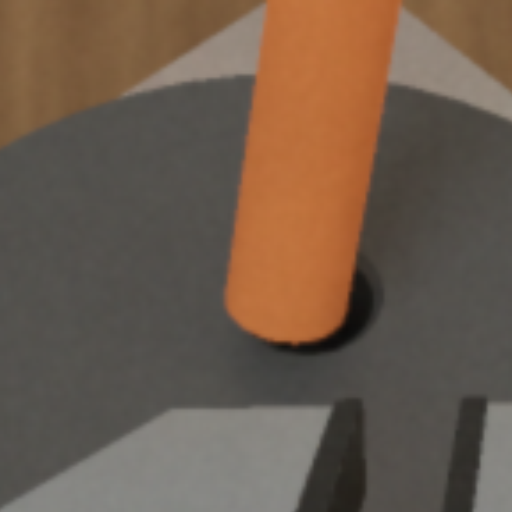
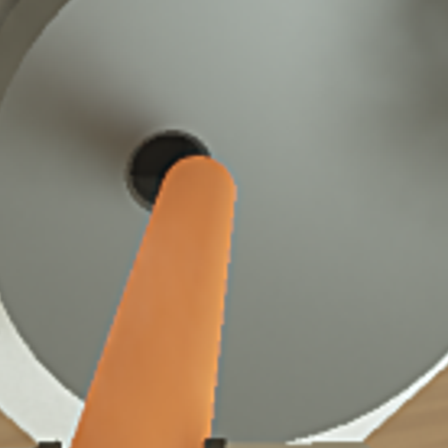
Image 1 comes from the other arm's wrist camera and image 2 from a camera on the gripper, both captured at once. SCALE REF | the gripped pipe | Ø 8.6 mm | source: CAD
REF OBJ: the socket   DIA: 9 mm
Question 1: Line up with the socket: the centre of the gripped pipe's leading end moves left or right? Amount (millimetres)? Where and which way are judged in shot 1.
2 mm right
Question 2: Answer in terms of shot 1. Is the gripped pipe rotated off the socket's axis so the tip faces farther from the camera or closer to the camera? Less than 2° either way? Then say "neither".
closer
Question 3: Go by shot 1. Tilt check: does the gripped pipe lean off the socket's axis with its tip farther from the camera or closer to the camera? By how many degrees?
13° closer
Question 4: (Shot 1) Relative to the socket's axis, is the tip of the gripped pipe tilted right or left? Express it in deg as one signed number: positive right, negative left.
-12
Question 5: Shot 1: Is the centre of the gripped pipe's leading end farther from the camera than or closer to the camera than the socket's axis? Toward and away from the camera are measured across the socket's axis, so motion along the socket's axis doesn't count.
closer
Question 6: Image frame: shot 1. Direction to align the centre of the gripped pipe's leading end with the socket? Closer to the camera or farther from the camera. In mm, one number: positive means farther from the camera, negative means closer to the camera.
+3
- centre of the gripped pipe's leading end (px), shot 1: (285, 302)
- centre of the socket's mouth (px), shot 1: (311, 296)
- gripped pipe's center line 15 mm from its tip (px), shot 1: (313, 131)
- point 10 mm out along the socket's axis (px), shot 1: (302, 210)
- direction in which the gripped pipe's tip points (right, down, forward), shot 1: [-0.19, 0.81, 0.55]
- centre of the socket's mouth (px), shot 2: (169, 172)
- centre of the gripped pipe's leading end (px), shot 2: (198, 192)
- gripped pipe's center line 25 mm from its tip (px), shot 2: (189, 231)
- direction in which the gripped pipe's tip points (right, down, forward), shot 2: [0.00, -0.17, 0.98]
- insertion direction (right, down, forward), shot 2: [-0.25, -0.35, 0.90]
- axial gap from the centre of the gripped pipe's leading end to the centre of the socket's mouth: 3 mm
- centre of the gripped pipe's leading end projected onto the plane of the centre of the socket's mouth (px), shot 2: (192, 183)
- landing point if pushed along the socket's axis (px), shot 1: (288, 328)
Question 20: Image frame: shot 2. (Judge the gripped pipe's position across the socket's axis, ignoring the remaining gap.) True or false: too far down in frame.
True
